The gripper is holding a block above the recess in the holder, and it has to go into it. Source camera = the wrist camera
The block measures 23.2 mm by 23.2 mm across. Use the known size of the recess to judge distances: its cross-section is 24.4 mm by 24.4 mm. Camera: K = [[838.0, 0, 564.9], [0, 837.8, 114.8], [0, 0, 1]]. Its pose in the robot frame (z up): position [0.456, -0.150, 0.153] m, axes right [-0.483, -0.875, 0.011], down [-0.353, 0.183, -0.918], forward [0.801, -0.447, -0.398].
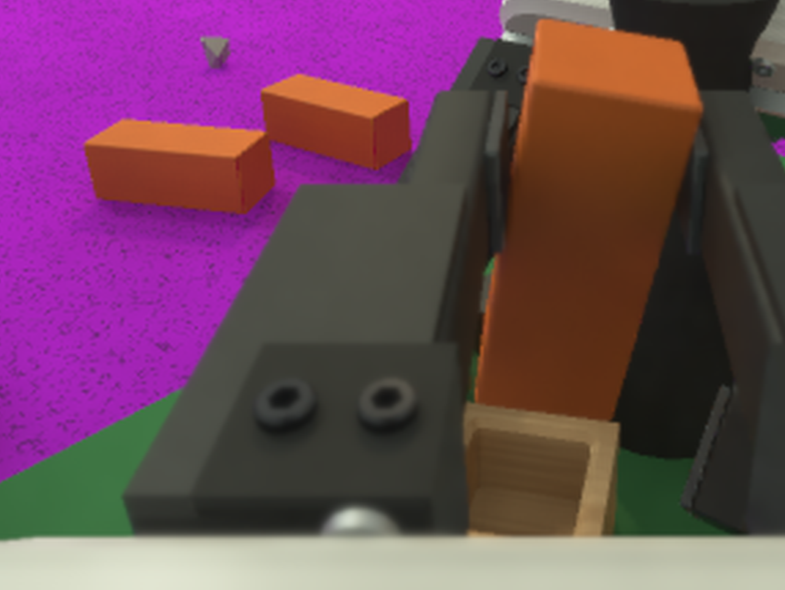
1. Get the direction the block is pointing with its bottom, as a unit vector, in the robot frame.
[0.15, 0.11, -0.98]

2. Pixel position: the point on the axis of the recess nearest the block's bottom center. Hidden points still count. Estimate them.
[517, 361]

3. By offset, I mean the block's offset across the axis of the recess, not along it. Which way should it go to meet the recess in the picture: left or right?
Left

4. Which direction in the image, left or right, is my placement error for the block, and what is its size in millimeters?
Right, 4.8 mm

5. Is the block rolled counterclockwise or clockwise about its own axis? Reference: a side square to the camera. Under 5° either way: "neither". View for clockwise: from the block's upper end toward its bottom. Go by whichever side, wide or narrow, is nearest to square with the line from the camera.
counterclockwise

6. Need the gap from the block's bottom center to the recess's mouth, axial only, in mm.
27.1

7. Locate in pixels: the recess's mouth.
[519, 475]

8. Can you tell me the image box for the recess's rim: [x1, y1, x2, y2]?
[437, 420, 592, 540]

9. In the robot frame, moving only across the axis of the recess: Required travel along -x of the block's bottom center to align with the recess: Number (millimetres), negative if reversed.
-2.8

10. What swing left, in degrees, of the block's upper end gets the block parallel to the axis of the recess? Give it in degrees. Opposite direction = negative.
9.6

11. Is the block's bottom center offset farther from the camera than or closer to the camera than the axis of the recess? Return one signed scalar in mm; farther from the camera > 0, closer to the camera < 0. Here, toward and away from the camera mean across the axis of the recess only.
-0.8

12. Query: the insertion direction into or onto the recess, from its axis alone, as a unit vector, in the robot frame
[0.00, 0.00, -1.00]

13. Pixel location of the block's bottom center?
[544, 364]

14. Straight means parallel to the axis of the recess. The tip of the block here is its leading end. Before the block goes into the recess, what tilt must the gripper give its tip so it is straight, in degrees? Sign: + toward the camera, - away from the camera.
+4.9°

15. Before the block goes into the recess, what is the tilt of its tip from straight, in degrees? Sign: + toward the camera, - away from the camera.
-4.9°

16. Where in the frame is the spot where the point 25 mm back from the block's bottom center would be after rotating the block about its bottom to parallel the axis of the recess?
[545, 242]

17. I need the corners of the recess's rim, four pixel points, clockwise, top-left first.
[475, 420], [592, 437], [571, 540], [437, 518]

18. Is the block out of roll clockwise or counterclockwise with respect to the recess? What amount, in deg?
10.5° counterclockwise

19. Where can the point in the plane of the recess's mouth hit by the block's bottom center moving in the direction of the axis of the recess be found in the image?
[544, 478]

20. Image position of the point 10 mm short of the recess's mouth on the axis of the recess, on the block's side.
[518, 435]

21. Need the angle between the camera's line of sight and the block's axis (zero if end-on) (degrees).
46.2
